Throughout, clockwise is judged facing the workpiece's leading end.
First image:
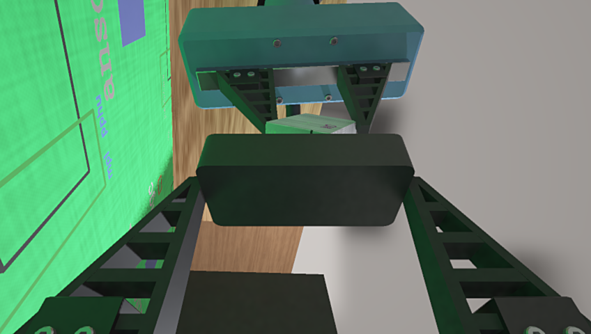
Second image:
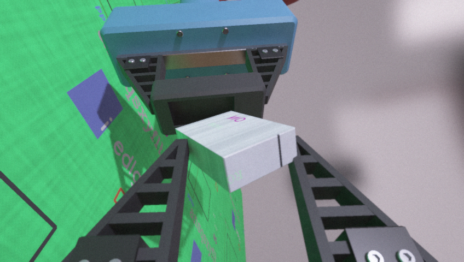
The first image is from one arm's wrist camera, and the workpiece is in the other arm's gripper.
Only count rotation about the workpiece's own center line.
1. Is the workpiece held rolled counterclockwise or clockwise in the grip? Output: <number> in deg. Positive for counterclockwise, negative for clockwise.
-9

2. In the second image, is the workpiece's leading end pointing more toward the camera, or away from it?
Away

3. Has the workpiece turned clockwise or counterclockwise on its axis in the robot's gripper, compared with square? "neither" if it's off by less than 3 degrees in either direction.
Clockwise
